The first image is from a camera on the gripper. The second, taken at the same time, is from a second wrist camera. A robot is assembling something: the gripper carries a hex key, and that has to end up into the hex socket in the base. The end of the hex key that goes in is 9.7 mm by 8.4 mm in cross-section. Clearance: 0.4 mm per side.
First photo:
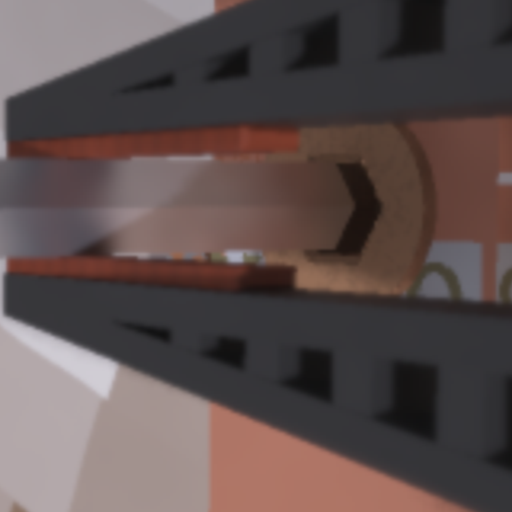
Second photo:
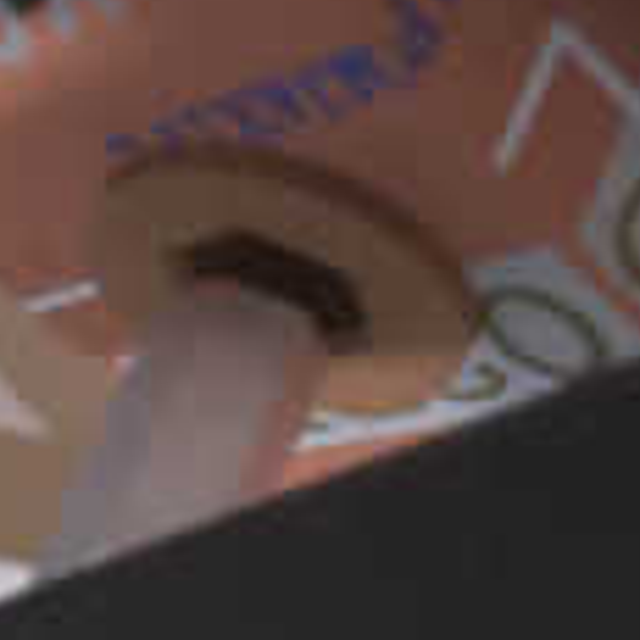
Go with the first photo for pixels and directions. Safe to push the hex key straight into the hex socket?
Yes. It's lined up and straight, so guide it straight in.
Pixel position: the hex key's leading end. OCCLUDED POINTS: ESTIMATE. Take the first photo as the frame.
(320,205)
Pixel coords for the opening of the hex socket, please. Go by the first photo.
(333,209)
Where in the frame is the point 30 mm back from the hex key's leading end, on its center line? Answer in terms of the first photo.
(73,207)
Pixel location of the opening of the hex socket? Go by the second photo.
(268,299)
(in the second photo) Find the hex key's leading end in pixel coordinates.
(251,322)
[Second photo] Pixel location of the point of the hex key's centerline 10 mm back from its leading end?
(177,480)
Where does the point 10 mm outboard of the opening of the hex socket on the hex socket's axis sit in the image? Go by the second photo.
(194,456)
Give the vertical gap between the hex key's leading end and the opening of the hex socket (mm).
1.7 mm
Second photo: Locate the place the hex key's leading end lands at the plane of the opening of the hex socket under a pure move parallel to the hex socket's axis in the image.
(263,296)
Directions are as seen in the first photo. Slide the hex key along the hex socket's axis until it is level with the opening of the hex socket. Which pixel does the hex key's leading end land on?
(333,205)
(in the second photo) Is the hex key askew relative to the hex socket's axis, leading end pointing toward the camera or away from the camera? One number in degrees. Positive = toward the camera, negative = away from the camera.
0
